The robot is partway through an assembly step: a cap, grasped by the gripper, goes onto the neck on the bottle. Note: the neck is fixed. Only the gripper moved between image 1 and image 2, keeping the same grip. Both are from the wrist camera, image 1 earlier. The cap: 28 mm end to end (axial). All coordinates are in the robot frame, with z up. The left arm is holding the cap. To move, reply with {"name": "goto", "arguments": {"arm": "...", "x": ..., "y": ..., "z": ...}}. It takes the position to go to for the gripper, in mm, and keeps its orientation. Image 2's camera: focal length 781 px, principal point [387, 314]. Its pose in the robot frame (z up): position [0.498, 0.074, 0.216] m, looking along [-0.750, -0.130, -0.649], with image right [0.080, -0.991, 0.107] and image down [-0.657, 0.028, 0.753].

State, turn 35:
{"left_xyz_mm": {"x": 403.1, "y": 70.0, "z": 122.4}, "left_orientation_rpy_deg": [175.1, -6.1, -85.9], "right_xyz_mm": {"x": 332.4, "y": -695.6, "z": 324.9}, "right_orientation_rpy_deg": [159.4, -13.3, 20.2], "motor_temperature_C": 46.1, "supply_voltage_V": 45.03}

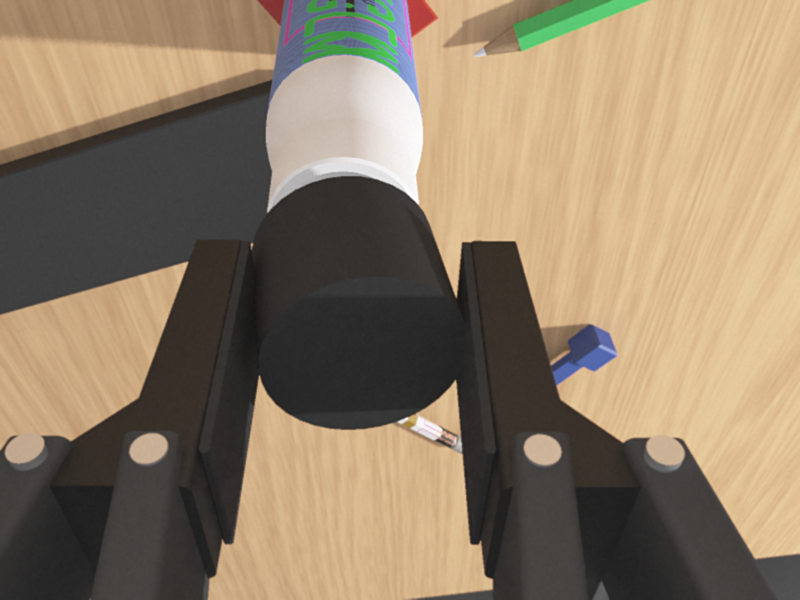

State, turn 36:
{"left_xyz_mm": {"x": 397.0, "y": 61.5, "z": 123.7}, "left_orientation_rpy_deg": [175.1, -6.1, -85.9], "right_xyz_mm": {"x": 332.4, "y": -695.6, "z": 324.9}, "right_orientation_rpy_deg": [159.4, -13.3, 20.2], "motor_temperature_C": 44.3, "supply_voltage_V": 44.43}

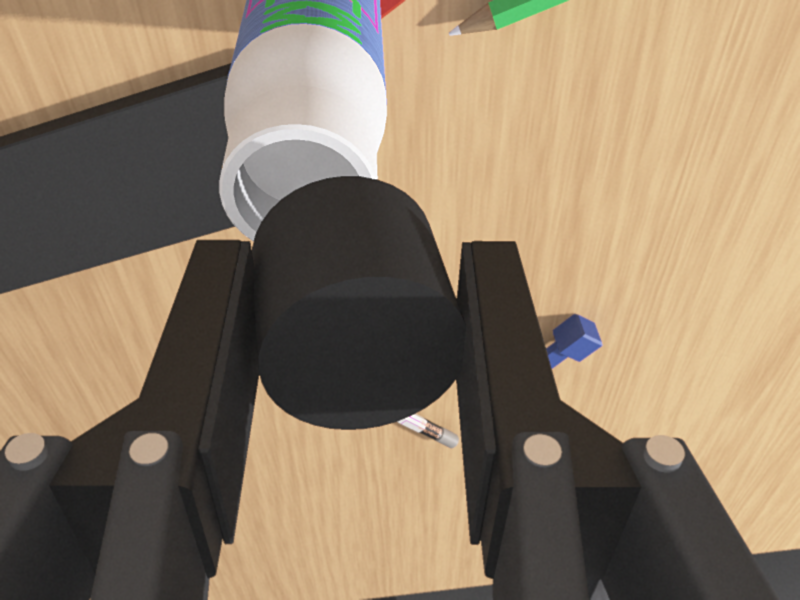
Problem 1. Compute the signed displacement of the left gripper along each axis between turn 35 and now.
{"x": -6.1, "y": -8.5, "z": 1.3}
